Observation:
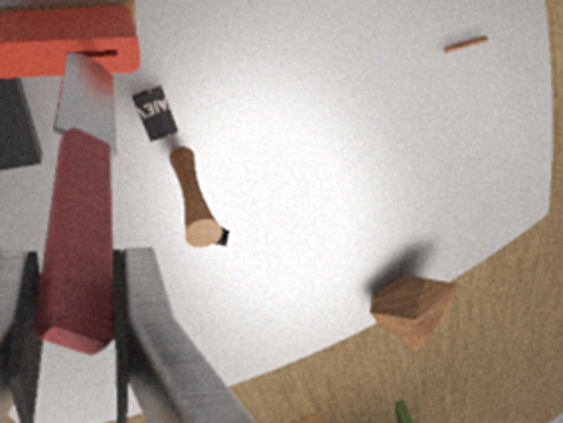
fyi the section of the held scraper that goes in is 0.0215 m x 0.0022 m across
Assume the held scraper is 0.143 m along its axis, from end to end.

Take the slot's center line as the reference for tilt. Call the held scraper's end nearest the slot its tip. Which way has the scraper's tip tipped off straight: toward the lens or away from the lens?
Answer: Toward the lens, by 3°.

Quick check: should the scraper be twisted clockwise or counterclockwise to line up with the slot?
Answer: counterclockwise

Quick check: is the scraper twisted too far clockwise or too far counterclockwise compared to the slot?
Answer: clockwise

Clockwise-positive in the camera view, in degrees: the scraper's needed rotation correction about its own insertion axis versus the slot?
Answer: -32°

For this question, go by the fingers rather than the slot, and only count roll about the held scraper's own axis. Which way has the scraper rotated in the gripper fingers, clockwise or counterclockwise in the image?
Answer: Clockwise
